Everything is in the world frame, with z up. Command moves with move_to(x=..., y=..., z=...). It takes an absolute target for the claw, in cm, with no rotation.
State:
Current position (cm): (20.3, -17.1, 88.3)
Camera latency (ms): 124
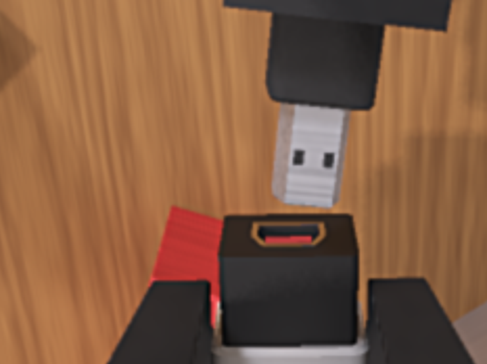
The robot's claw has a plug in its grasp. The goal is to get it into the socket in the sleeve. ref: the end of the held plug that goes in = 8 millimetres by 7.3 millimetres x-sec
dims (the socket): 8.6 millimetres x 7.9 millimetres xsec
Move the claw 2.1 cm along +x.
move_to(x=22.4, y=-17.1, z=88.3)
